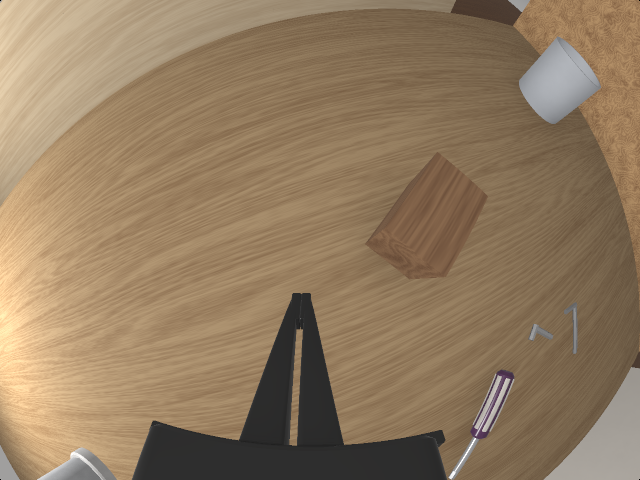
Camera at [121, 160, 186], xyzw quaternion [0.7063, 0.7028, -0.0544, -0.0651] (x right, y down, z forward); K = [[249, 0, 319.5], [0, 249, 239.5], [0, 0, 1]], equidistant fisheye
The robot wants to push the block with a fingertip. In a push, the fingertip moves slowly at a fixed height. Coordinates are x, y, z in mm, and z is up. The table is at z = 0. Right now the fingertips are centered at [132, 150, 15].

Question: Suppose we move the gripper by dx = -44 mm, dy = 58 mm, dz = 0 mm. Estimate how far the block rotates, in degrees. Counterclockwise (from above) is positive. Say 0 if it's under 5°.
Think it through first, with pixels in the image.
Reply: The push goes from [301, 298] to [383, 234].
In the image, it goes mostly right.
The center of mass is at [424, 221]. Projected to the push's height, it's at [416, 226].
The push's line passes above the center of mass.
Pushing right, above the center of mass, turns it clockwise.
Answer: -8

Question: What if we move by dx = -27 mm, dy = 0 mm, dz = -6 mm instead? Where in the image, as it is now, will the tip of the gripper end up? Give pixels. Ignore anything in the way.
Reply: [302, 260]

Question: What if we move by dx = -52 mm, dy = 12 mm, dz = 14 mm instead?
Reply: [318, 219]
